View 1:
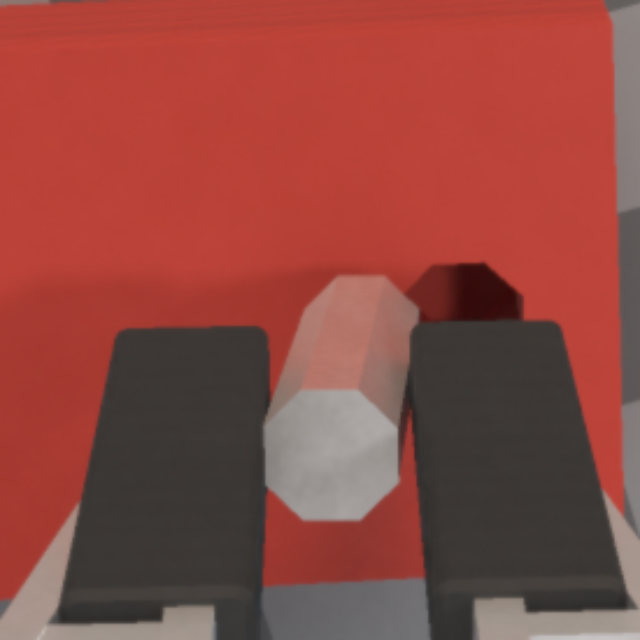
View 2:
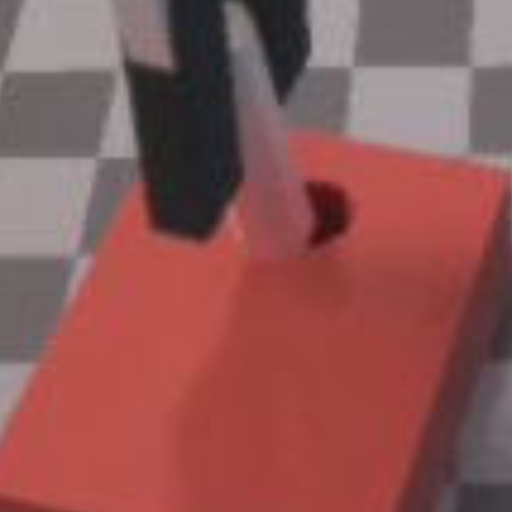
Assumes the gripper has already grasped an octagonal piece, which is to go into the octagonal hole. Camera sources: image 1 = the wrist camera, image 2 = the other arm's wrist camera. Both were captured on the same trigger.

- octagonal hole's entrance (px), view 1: (460, 323)
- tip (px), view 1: (361, 331)
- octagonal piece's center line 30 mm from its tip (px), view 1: (332, 446)
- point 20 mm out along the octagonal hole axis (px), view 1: (470, 420)
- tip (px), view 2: (275, 229)
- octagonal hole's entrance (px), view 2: (313, 212)
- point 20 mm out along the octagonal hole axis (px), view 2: (297, 90)
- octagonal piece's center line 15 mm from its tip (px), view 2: (246, 139)
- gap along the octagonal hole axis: 5.0 mm
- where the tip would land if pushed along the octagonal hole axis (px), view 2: (280, 258)
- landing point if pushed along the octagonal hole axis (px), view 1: (362, 309)
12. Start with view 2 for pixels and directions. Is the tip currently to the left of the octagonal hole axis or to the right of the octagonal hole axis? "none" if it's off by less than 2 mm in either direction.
left
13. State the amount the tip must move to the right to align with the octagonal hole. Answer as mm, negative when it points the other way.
4.5
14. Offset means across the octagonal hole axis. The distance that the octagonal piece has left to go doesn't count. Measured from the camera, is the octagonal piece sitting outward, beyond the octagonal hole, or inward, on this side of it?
Inward
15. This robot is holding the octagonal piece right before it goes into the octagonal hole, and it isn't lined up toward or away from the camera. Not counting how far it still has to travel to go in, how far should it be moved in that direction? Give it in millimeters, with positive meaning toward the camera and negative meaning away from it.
-5.9 mm
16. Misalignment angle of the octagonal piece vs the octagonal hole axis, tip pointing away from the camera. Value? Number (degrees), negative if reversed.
0
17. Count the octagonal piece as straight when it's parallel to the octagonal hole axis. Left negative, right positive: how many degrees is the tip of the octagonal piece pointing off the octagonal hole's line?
6°
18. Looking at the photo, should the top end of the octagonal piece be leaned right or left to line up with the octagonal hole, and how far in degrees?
Right, 6°
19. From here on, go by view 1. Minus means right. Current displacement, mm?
7.3 mm
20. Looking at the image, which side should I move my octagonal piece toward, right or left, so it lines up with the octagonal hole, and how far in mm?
Right, 7.3 mm
